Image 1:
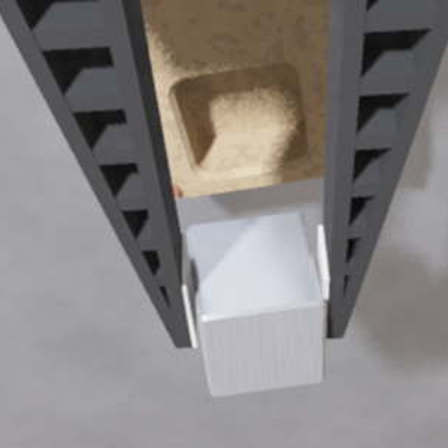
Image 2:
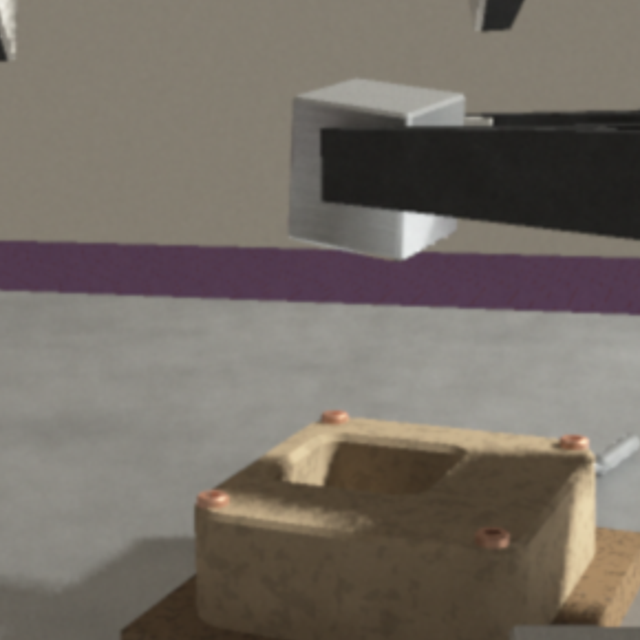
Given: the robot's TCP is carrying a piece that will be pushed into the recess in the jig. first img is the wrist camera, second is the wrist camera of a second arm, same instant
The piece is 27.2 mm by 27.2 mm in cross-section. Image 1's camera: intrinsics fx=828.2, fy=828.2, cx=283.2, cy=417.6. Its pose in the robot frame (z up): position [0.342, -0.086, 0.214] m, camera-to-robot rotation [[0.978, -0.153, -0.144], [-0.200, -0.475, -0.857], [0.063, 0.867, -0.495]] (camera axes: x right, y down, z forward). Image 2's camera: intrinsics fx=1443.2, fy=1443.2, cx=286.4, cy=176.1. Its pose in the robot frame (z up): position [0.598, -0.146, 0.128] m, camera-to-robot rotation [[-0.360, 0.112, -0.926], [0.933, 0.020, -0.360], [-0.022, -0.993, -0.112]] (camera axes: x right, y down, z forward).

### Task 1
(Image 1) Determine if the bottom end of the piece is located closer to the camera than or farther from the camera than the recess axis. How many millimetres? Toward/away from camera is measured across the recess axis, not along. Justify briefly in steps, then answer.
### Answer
Image 1: leading end at x=248, y=260, recess at x=244, y=125
Image 2: leading end at x=373, y=235, recess at x=368, y=461
Let g be the gap along the axis, d the offset away from image 1's camera, and s the offset to the right in image 1
s ≈ -1.1 mm
In image 1 it looks 31.0 mm out along the axis: 0.65 g + 0.76 d = 31.0
In image 2 it looks 46.8 mm out along the axis: 0.95 g + 0.15 d - 0.26 s = 46.8
Solving: g = 49.2 mm, d = -1.3 mm
So: 1.3 mm closer

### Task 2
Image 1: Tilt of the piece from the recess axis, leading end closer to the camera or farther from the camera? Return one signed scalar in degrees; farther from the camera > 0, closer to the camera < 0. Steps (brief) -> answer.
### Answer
If it were straight, the piece would be seen about 49° from end-on
It's seen about 43° from end-on
Its back end leans 49 - 43 = 6° closer to the camera, so its leading end points farther from the camera
So: 6

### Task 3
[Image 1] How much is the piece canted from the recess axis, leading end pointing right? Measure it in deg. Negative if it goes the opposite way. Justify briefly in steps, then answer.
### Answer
Leading end at x=248, y=260
30 mm back along its center line: x=265, y=352
If it were straight, that would be at x=253, y=363
The difference has a component of 12.2 px right
At about 4.48 px/mm, that's 12.2 / 4.48 = 2.7 mm
Its back end leans asin(2.7 / 30) = 5° that way, so its leading end points left
So: -5

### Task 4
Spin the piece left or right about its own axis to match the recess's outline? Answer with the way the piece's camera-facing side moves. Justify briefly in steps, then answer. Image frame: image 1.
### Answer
Across its leading end, its midline runs from x=195, y=267 to x=300, y=254
Matched to the recess, that would run from x=196, y=272 to x=299, y=249
So it's rolled about 7° right
So: left

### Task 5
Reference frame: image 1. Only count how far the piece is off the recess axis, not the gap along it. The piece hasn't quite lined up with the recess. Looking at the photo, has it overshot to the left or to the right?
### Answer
It has overshot to the left.

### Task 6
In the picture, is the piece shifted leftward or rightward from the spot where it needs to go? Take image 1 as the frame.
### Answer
It's shifted leftward.
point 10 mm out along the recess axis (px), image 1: x=246, y=151
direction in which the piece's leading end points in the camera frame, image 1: [-0.15, -0.79, 0.59]
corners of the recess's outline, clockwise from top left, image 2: x=265, y=475, x=327, y=432, x=465, y=448, x=415, y=494
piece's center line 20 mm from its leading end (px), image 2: x=377, y=143
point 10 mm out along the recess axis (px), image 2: x=367, y=416
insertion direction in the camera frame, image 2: [0.02, 0.99, 0.11]
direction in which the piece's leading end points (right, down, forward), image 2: [-0.03, 0.97, 0.25]
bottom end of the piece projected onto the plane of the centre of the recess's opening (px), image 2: x=376, y=461
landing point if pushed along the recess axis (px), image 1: x=240, y=121

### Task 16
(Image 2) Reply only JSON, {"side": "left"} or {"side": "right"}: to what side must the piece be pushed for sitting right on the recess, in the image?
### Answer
{"side": "left"}

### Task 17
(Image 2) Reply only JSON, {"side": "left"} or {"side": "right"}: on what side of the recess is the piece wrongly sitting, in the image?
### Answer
{"side": "right"}
